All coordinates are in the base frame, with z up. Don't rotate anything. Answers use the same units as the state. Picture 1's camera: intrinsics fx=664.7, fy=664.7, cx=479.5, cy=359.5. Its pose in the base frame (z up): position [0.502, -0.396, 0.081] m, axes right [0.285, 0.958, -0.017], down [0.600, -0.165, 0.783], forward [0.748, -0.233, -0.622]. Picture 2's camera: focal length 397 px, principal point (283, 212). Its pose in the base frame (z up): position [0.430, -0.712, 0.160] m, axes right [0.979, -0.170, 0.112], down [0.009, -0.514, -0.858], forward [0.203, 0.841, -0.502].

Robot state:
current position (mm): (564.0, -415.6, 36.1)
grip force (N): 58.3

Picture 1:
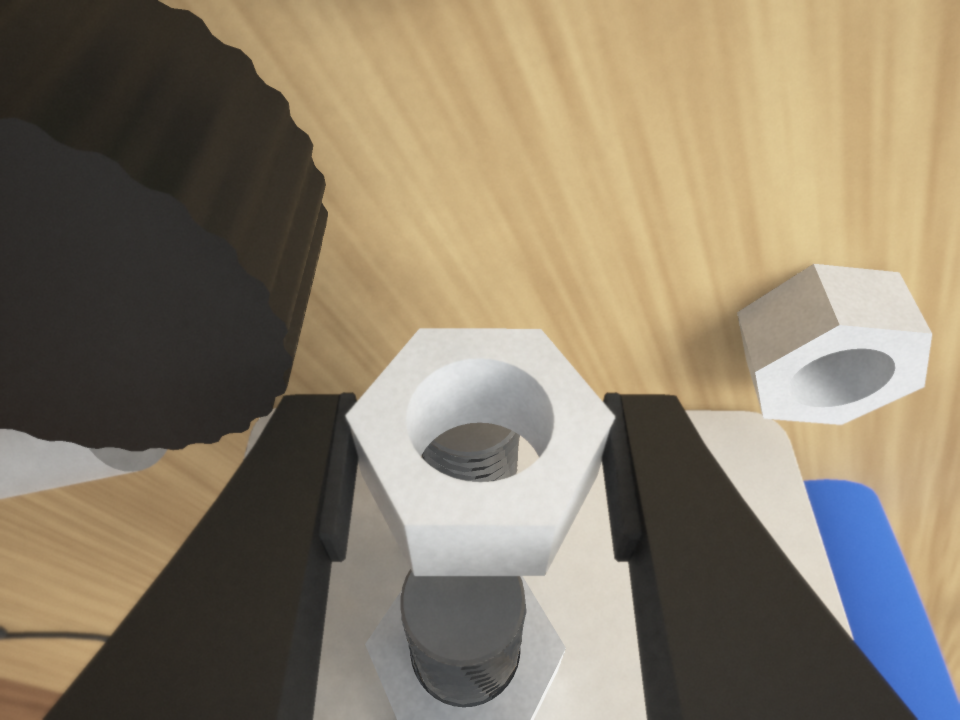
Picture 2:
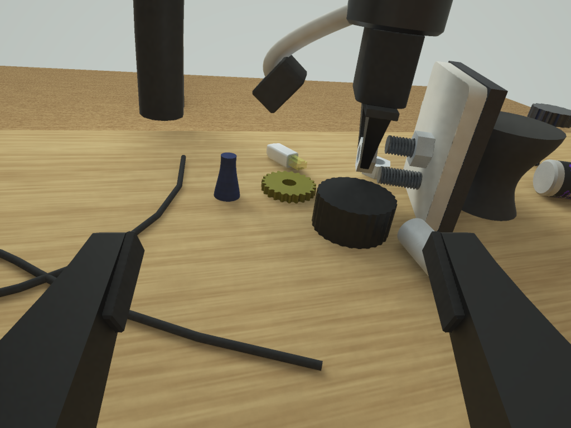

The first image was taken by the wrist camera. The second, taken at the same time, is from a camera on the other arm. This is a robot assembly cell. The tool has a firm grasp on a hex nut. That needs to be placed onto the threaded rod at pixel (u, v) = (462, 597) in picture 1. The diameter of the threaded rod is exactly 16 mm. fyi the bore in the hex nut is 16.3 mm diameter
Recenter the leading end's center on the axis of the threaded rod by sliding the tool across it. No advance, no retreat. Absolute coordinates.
(563.5, -417.4, 48.8)
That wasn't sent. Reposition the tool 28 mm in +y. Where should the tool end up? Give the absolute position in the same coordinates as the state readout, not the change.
(564.0, -387.6, 36.1)
